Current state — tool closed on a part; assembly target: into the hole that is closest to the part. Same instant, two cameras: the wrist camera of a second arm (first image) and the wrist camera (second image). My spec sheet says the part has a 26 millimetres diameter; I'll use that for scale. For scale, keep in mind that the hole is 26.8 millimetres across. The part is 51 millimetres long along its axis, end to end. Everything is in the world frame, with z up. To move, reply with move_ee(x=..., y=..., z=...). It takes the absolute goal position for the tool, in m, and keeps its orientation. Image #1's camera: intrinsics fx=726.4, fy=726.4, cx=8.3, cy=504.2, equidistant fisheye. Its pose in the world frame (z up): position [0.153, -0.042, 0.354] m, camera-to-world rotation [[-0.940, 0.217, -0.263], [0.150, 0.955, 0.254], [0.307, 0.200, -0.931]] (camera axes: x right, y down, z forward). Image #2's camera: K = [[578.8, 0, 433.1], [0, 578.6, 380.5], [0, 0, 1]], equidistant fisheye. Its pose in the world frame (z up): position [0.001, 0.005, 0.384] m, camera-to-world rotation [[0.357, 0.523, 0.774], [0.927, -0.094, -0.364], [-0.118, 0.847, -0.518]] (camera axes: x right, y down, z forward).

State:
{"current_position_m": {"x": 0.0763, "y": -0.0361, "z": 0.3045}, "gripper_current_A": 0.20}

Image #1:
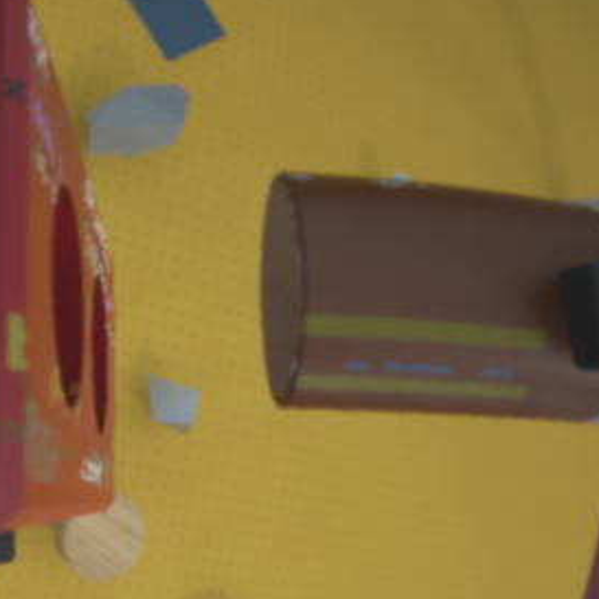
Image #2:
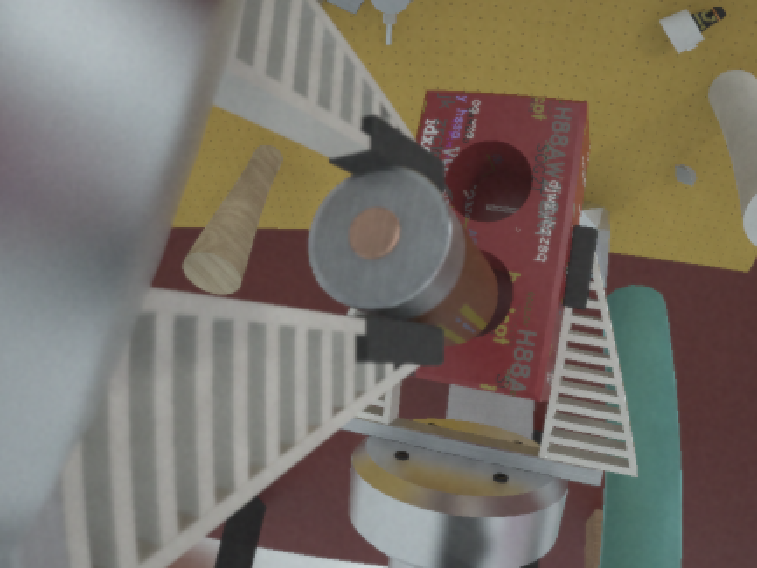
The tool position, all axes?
{"x": 0.0763, "y": -0.0361, "z": 0.3045}
